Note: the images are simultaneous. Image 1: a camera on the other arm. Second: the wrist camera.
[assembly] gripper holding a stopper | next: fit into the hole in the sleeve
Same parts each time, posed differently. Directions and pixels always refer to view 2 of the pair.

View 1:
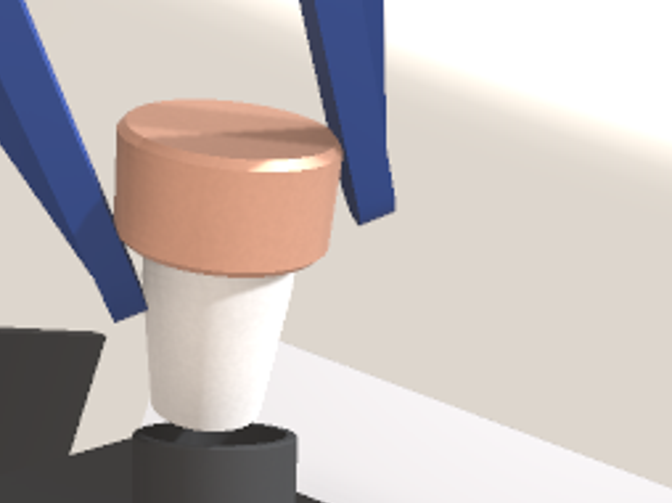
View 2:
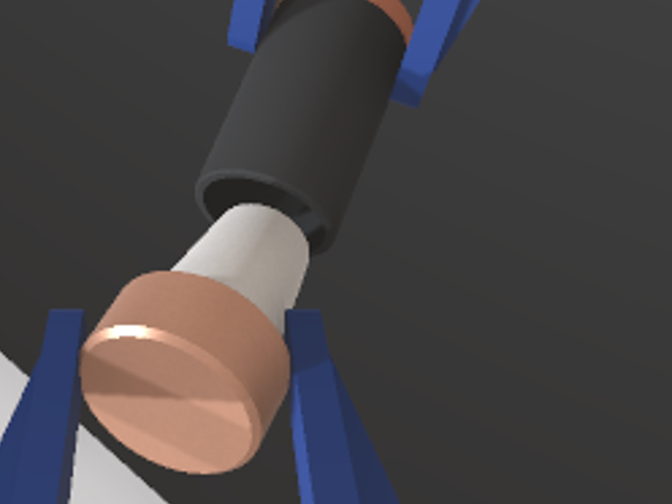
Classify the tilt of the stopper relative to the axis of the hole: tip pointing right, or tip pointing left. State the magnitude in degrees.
Right, 6°
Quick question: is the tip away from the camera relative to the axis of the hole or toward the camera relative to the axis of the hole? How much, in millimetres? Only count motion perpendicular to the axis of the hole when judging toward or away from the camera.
Away, 1.5 mm

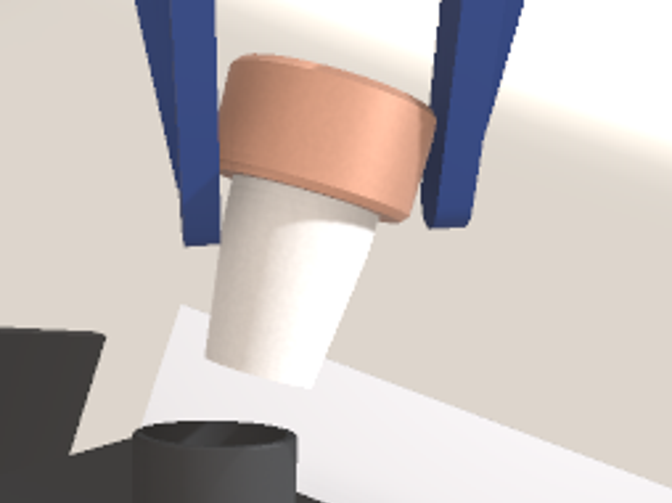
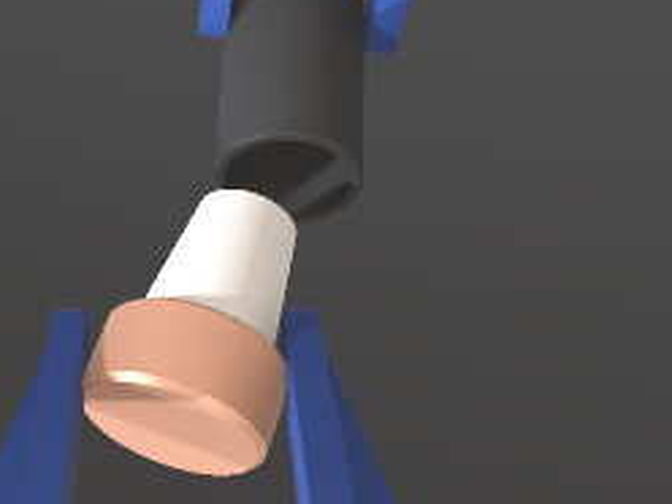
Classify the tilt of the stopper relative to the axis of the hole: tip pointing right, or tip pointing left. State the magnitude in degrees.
Right, 14°
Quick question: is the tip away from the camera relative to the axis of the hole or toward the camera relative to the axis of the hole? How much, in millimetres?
Toward, 0.8 mm

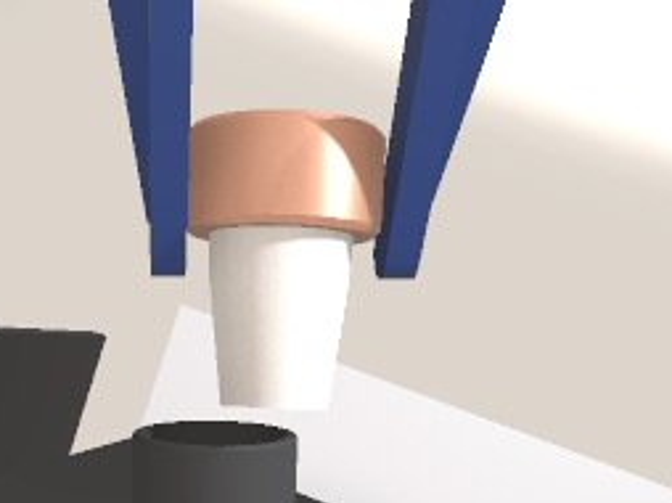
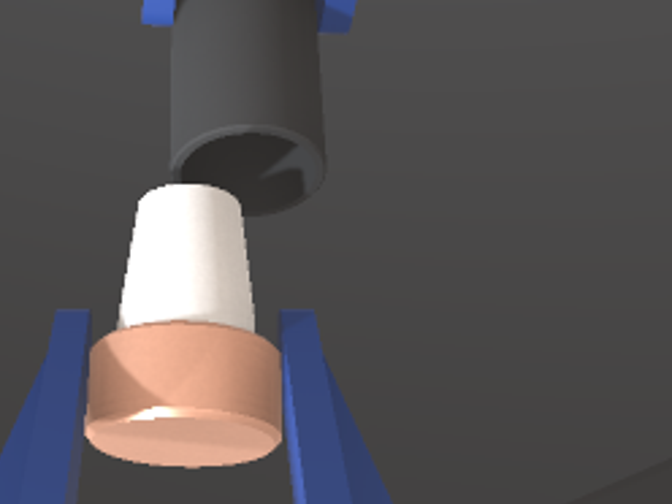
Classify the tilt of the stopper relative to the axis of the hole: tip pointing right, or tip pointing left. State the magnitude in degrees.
Right, 1°
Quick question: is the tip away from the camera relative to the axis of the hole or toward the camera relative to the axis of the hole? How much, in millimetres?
Away, 4.1 mm
